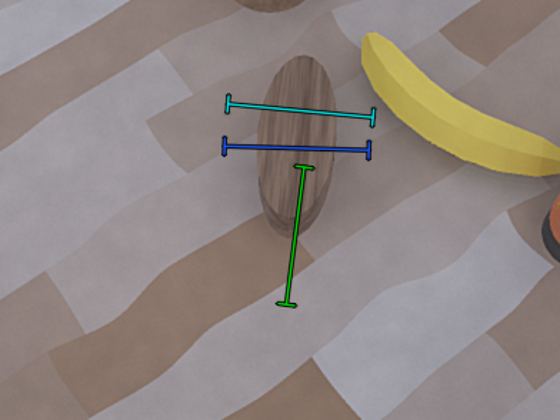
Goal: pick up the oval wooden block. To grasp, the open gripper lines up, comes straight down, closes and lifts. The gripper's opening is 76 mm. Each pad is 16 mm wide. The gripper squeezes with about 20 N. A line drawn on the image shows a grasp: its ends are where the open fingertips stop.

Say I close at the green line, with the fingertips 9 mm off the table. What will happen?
A finger hits the oval wooden block on the way in.
